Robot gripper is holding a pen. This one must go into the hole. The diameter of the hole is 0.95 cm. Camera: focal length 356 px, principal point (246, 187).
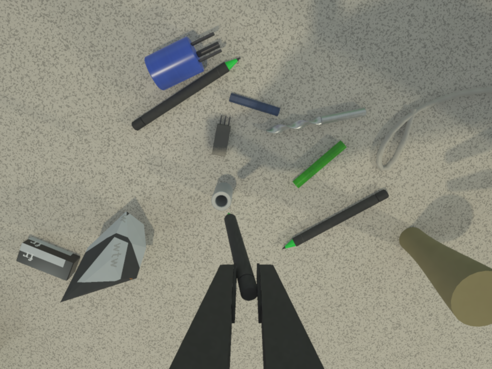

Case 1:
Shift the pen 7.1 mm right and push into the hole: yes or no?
No. That move goes the wrong way. Tilt the pen's rear end 8° left, pivoting on its leading end. Move the pen 7.1 mm left. Then slide it straight in.
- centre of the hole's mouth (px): (221, 201)
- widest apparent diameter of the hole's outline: 12 px
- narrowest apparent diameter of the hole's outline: 11 px
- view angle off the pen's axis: 21°
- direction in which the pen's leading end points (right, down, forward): [-0.14, -0.28, 0.95]
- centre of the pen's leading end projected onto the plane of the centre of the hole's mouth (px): (230, 202)
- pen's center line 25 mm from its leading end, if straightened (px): (226, 225)
